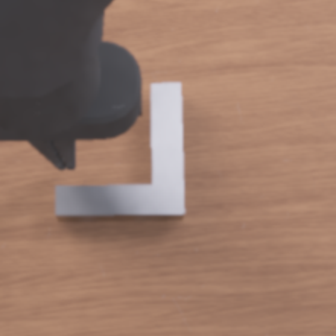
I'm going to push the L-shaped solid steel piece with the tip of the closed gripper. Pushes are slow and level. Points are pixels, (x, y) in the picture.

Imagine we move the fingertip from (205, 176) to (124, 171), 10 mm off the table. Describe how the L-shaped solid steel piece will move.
It slides along with almost no turn.
